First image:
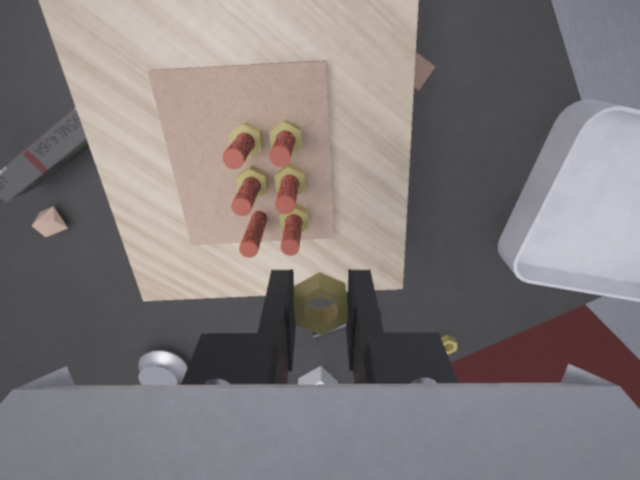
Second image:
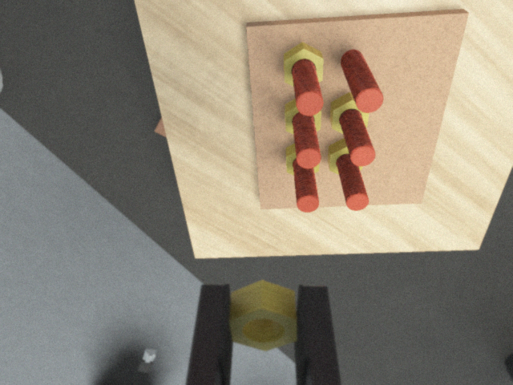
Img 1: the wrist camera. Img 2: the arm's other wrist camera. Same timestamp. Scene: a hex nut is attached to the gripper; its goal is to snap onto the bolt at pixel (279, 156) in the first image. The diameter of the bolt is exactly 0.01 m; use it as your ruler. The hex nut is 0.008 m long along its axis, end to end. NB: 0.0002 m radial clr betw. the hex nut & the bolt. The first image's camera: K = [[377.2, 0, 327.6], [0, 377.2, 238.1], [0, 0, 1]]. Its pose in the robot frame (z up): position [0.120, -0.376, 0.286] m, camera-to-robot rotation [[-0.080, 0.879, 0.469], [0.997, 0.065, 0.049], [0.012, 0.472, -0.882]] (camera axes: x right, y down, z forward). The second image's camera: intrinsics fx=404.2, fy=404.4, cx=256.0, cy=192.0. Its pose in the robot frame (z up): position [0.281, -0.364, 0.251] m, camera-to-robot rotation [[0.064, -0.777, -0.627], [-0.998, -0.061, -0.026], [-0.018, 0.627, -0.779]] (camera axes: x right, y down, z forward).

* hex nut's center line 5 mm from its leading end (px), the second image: (263, 318)
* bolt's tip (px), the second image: (308, 204)
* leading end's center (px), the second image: (263, 301)
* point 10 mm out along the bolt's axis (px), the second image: (309, 220)
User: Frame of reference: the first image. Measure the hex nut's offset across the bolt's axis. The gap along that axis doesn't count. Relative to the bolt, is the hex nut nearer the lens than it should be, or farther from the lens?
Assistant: Farther
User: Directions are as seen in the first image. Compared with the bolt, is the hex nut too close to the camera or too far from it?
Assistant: Too far
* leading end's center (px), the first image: (321, 295)
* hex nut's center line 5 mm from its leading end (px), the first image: (321, 305)
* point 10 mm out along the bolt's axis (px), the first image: (277, 163)
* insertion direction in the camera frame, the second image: [0.02, -0.63, 0.78]
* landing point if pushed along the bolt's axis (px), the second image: (264, 154)
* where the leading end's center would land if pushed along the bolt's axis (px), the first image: (321, 209)
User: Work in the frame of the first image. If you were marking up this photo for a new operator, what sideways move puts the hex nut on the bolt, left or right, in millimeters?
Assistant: Left, 23 mm
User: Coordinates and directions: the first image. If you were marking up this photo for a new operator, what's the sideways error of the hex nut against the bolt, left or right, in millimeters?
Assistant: Right, 23 mm
